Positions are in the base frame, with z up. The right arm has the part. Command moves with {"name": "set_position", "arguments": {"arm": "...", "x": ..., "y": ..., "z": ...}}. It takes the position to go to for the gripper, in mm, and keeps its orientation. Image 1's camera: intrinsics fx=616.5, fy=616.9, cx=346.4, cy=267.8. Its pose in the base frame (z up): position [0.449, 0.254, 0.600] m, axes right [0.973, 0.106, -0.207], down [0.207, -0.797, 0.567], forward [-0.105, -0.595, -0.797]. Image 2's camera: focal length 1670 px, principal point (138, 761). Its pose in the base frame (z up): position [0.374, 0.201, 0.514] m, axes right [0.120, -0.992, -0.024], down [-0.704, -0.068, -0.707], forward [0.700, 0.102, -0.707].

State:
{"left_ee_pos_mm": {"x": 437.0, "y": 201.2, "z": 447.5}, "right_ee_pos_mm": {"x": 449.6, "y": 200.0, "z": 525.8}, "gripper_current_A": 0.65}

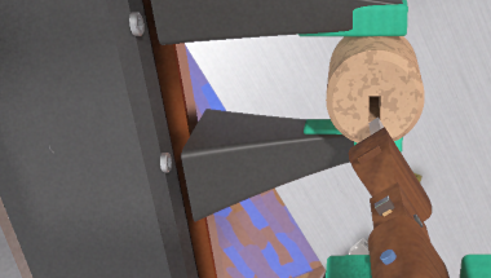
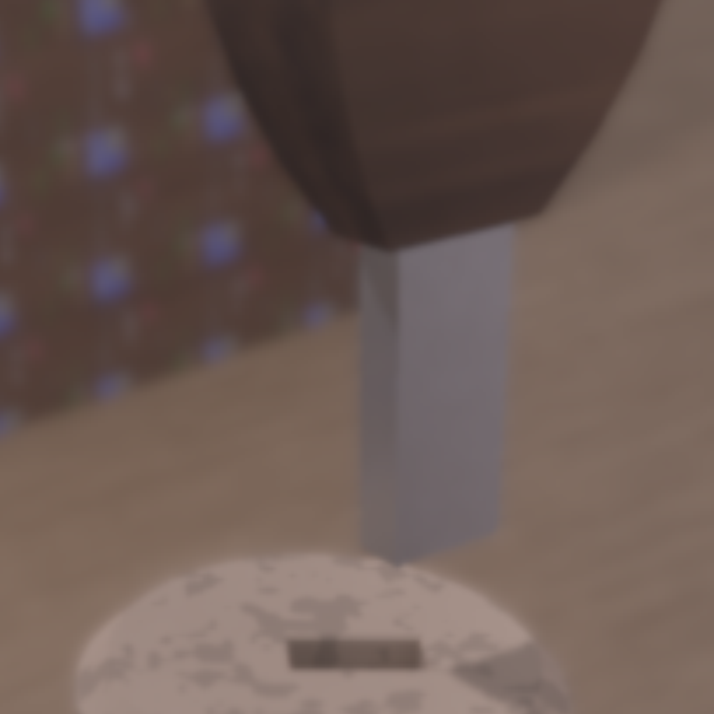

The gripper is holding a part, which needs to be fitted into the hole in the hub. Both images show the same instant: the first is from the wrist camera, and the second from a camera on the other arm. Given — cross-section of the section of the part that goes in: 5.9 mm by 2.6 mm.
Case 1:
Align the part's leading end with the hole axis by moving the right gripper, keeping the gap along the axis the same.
{"name": "set_position", "arguments": {"arm": "right", "x": 448.2, "y": 202.8, "z": 526.1}}
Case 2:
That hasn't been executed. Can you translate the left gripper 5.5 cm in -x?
{"name": "set_position", "arguments": {"arm": "left", "x": 382.0, "y": 201.2, "z": 447.5}}
